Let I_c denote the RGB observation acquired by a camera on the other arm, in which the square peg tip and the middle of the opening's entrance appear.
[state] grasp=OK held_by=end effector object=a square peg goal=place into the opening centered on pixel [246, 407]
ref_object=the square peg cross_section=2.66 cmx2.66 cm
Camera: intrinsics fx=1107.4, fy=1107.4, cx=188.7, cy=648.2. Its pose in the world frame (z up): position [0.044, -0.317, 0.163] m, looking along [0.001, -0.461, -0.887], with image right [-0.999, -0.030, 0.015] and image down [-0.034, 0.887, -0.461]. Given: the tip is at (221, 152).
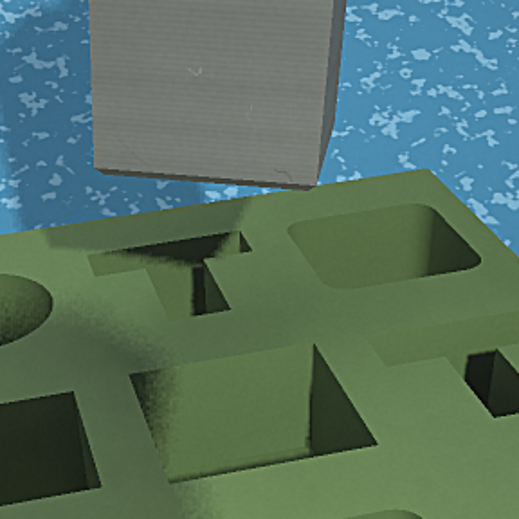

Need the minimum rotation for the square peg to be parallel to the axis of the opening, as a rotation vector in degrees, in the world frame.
[-5, 4, 2]
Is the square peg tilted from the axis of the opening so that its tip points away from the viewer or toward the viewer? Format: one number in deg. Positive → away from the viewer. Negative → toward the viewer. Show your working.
Tip at (221, 152)
10 mm back along its center line: (224, 65)
If it were straight, that would be at (217, 67)
The difference has a component of 2.2 px away from the viewer
At about 2.71 px/mm, that's 2.2 / 2.71 = 0.8 mm
Its rear end leans asin(0.8 / 10) = 5° that way, so its tip points toward the viewer
So: -5
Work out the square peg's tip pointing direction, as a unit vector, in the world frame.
[0.00, 0.38, -0.92]
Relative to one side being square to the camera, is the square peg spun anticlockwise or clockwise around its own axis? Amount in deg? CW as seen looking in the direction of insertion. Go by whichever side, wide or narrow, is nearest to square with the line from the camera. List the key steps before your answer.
Across its tip, its midline runs from (126, 145) to (317, 159)
Square to the camera, that would run from (124, 149) to (317, 155)
So it's rolled about 8° clockwise
So: Clockwise, 8°
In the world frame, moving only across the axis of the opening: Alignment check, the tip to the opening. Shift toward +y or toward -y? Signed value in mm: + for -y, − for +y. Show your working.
Move to the right ≈ 2.3 mm, along [-1.00, -0.04, 0.08]
Move away from the viewer ≈ -17.9 mm, along [0.01, -0.95, -0.31]
y: 2.3 × -0.04 + -17.9 × -0.95 = 16.9 mm
So: -16.9
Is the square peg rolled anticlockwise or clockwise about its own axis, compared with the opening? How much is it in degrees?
Clockwise, 23°
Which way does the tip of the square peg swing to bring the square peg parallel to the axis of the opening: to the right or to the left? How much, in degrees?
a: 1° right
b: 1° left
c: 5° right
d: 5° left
c
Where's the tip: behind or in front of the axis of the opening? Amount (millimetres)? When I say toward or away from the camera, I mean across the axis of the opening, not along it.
Behind, 17.9 mm
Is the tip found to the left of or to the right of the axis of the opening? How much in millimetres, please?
Left, 2.3 mm
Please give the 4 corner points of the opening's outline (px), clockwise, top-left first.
(128, 374), (313, 342), (378, 445), (169, 484)
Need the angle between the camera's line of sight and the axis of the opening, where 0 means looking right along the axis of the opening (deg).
58°
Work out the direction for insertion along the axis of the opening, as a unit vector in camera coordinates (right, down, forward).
[0.06, 0.71, 0.70]
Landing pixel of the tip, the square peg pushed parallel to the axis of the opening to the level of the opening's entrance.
(228, 340)
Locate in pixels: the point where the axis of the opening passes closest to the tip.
(241, 210)
